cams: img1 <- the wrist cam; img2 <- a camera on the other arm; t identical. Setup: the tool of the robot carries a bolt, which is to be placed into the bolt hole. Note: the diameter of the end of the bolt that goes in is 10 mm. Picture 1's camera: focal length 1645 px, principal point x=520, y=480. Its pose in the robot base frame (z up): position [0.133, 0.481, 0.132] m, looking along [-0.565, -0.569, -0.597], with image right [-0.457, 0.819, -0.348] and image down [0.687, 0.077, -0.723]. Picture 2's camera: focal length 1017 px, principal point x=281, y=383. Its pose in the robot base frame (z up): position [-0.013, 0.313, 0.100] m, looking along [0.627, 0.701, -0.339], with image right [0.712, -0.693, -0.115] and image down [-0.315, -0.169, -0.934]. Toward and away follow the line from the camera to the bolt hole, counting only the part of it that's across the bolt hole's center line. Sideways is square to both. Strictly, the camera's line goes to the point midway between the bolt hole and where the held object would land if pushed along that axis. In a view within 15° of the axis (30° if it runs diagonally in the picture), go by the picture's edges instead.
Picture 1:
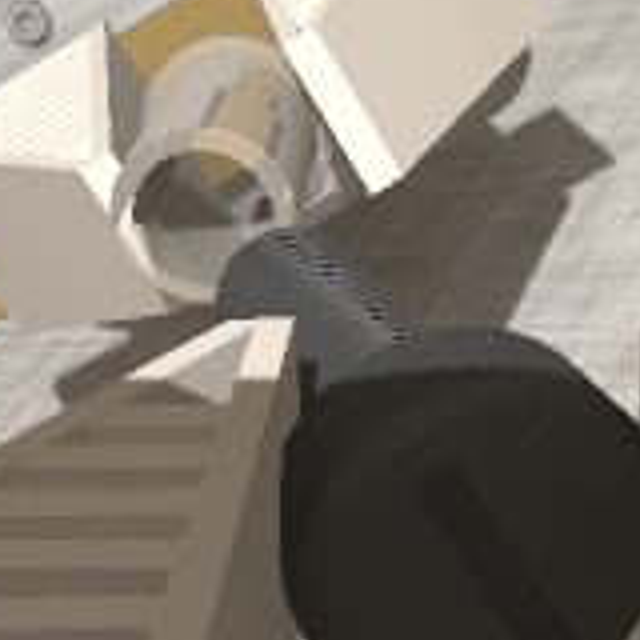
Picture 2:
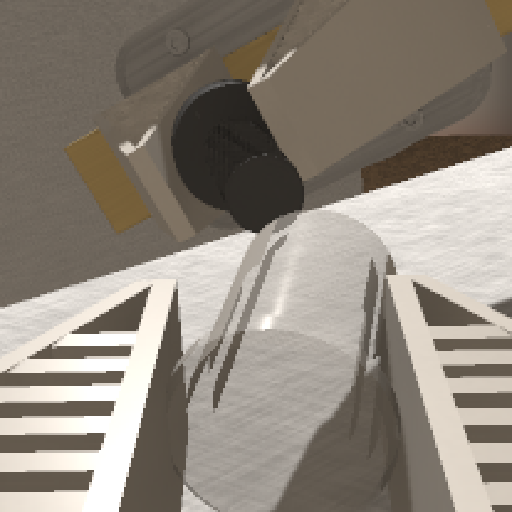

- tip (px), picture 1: x=286, y=295
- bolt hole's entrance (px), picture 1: x=203, y=219
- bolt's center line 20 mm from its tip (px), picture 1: x=374, y=408
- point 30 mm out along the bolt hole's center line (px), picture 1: x=145, y=364
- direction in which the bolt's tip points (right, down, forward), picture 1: [-0.37, -0.42, 0.83]
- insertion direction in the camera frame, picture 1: [-0.04, -0.46, 0.89]
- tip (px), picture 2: x=265, y=196
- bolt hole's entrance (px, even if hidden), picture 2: x=318, y=281
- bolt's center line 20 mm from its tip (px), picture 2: x=246, y=164
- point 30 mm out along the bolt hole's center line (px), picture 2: x=347, y=174
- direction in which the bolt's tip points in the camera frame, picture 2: [0.15, 0.38, -0.91]
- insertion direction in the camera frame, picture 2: [-0.15, 0.52, -0.84]
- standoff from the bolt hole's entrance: 25.9 mm
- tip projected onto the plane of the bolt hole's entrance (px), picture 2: x=223, y=291
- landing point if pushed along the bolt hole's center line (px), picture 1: x=313, y=180
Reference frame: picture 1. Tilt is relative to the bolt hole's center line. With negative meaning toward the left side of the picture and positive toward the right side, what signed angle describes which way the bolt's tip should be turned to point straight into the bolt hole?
+18°
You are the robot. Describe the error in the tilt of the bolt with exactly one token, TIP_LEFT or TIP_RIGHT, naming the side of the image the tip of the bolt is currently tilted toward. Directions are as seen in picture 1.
TIP_LEFT
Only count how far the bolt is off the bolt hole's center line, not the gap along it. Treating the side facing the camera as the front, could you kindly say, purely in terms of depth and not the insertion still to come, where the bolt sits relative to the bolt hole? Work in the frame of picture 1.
In front of it
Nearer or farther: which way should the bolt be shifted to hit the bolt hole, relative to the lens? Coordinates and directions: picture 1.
Farther
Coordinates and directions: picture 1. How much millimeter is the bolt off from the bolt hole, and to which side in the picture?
7.4 mm to the right
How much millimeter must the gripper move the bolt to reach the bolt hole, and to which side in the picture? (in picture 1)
7.4 mm to the left
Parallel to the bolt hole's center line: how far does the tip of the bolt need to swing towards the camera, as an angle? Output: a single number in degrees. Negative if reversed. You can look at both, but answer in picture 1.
8
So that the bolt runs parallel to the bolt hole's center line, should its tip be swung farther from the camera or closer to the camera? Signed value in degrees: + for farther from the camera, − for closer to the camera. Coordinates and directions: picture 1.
-8
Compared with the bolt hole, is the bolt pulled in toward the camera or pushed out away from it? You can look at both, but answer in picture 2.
Pushed out
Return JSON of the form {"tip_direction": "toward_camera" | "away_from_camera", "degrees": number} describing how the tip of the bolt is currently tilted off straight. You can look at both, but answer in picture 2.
{"tip_direction": "toward_camera", "degrees": 14}
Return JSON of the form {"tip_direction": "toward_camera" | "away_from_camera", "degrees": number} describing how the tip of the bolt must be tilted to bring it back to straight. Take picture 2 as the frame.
{"tip_direction": "away_from_camera", "degrees": 14}
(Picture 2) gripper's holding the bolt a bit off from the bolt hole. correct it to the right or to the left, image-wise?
to the right
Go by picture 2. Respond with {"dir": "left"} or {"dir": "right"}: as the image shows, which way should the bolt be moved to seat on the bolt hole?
{"dir": "right"}
